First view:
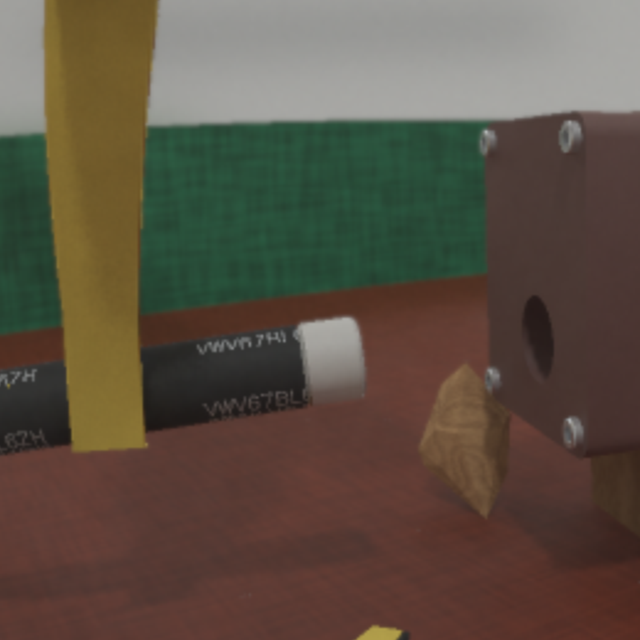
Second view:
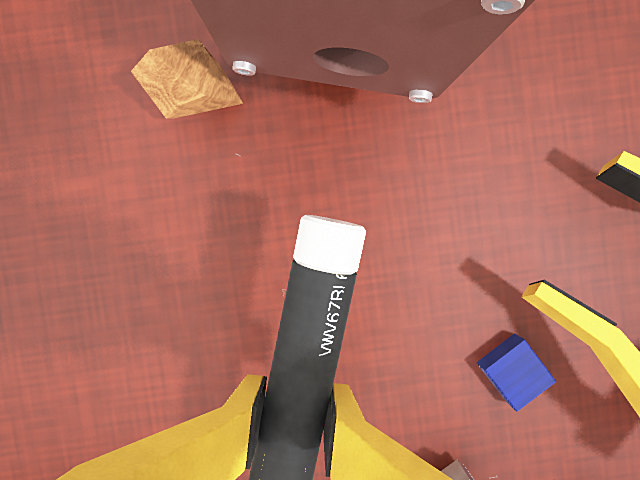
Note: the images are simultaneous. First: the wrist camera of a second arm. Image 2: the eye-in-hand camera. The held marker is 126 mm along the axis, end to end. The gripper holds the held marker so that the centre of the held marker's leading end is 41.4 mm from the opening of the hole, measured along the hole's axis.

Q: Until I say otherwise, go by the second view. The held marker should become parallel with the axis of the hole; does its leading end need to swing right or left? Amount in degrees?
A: 3° left
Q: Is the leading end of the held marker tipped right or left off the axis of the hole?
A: Right
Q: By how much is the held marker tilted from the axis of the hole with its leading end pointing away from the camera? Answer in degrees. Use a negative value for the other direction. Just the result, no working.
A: -3
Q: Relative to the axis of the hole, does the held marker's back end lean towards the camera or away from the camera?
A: Away
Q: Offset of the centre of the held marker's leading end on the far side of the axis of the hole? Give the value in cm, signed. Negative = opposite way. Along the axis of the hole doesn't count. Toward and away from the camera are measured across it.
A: 0.01
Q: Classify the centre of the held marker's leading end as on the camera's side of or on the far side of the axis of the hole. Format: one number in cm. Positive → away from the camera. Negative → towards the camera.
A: 0.01
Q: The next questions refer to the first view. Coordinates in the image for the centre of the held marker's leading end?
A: (359, 357)
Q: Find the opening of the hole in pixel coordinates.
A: (537, 339)
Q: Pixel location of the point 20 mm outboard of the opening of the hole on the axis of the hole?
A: (452, 346)
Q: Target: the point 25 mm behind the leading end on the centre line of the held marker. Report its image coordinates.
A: (244, 374)
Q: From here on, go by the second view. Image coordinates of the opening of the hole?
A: (350, 62)
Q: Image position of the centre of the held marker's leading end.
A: (334, 220)
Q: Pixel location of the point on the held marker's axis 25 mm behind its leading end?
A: (315, 311)
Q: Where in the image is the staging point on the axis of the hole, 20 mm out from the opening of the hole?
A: (339, 139)
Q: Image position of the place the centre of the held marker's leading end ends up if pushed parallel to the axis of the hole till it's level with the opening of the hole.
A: (358, 64)
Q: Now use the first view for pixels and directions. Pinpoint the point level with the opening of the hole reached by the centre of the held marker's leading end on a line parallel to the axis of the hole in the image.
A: (540, 340)
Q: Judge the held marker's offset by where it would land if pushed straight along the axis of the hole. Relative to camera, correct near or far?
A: Far
